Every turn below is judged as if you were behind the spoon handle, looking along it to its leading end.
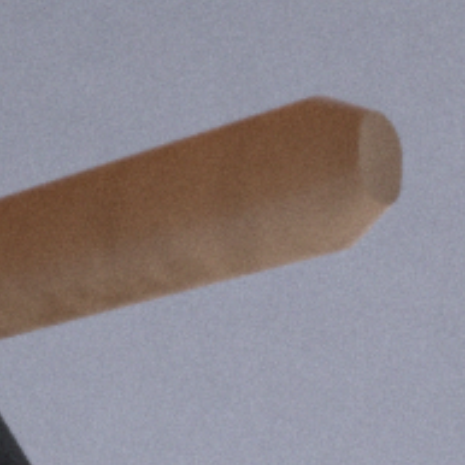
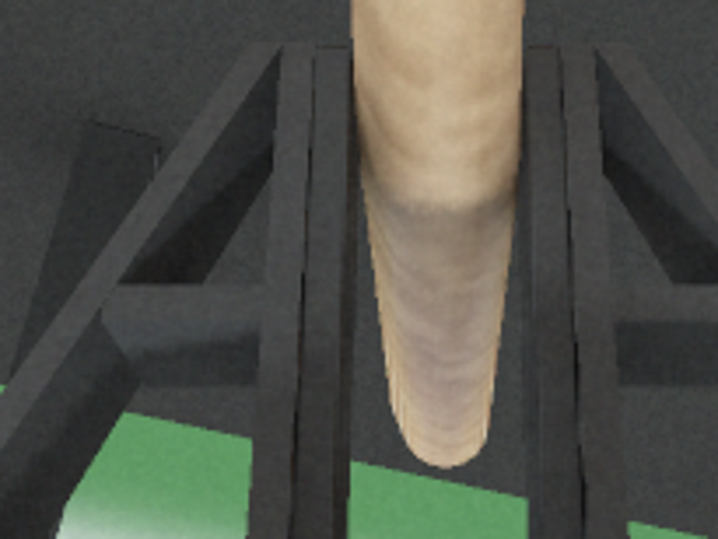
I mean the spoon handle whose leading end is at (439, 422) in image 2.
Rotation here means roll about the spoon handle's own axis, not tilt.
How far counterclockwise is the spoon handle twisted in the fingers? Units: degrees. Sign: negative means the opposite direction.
+24
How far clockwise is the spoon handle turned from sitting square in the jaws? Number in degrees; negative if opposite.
-24
